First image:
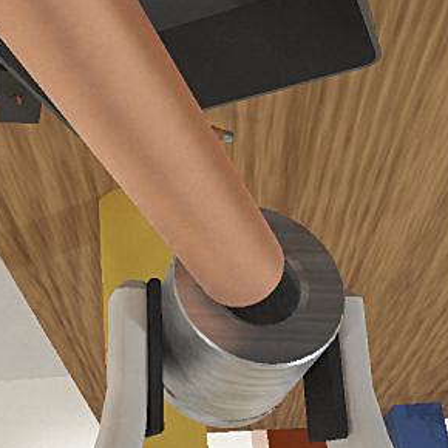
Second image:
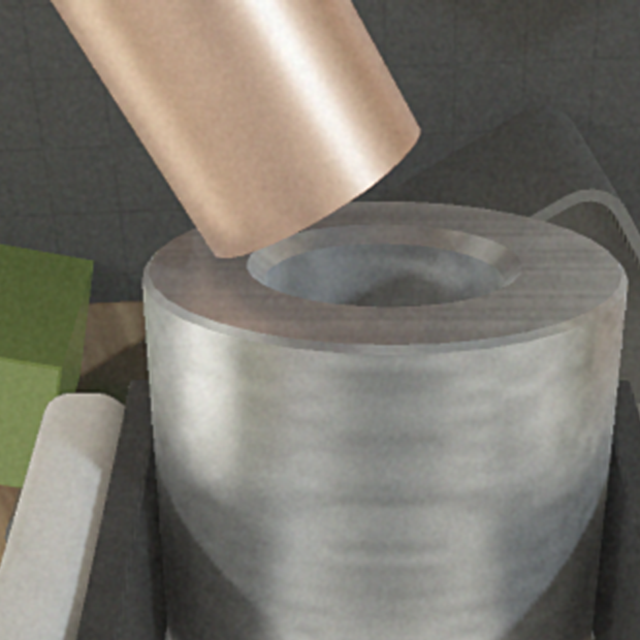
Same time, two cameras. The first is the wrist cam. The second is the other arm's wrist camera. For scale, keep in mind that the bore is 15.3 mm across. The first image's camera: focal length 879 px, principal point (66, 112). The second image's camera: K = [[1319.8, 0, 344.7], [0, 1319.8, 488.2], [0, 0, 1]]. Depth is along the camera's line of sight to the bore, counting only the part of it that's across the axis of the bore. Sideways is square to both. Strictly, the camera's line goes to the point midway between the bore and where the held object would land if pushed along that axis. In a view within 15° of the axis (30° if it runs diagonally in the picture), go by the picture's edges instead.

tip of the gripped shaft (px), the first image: (240, 264)
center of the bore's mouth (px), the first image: (259, 281)
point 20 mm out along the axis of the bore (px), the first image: (292, 224)
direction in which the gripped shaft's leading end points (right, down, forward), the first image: [0.42, 0.53, 0.74]
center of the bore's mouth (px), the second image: (384, 261)
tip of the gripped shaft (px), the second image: (314, 189)
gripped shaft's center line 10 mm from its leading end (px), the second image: (229, 45)
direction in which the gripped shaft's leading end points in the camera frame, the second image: [0.50, 0.77, 0.41]
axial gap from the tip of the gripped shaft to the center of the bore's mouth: 4.5 mm
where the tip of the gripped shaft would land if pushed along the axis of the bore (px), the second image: (315, 258)
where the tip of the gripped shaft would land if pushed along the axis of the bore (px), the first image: (233, 276)

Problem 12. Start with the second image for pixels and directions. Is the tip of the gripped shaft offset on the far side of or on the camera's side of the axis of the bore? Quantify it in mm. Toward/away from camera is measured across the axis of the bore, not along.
far side, 0.7 mm

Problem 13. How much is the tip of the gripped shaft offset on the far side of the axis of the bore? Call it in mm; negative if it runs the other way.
0.7

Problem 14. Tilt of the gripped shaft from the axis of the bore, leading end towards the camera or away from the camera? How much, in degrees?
away, 1°
